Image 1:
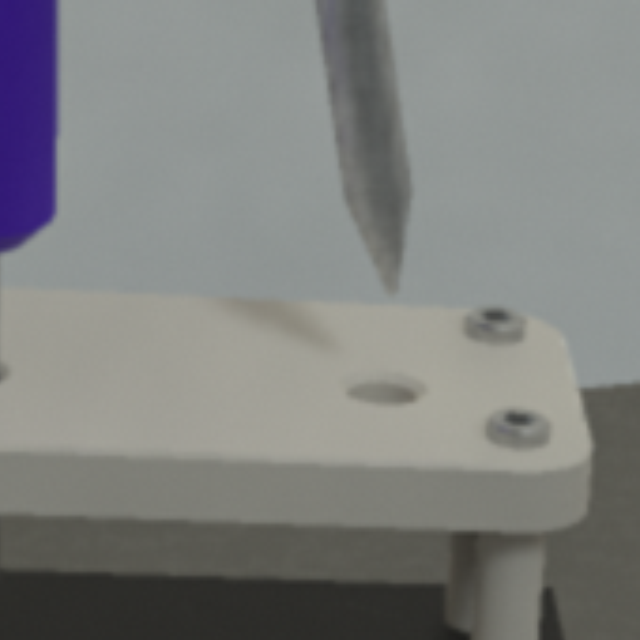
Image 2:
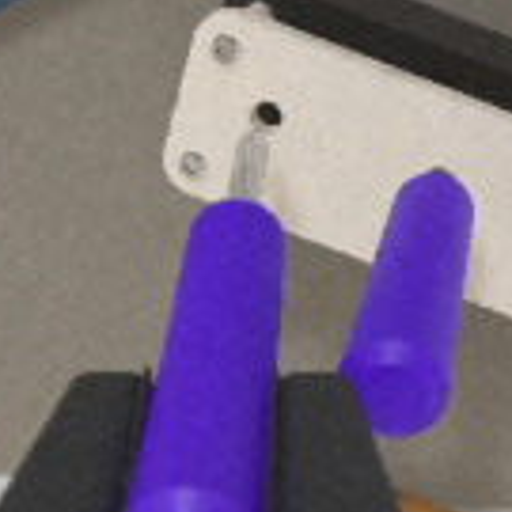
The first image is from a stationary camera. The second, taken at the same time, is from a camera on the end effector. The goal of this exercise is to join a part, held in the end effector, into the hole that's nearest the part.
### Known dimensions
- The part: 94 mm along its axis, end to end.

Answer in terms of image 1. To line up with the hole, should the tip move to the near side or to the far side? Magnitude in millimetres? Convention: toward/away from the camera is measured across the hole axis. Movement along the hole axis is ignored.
far side, 0.6 mm
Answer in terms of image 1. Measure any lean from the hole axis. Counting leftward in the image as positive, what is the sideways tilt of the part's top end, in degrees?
11°
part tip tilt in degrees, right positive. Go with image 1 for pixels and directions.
11
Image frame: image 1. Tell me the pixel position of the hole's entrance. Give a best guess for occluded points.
(382, 387)
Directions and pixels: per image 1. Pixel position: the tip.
(392, 293)
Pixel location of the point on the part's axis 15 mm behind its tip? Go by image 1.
(363, 92)
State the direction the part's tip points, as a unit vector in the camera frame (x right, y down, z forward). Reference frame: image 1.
[0.08, 0.87, 0.48]
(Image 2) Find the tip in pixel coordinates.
(254, 128)
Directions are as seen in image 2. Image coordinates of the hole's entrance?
(265, 119)
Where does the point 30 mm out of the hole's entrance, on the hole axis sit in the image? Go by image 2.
(220, 180)
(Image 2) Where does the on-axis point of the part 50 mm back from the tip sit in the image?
(229, 297)
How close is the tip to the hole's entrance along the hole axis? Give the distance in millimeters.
7.7 mm
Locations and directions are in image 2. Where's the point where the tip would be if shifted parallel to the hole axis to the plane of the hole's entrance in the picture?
(265, 114)
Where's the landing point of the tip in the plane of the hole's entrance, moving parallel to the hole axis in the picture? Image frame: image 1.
(387, 391)
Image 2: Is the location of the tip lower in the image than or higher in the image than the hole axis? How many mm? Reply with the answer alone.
higher, 0.7 mm
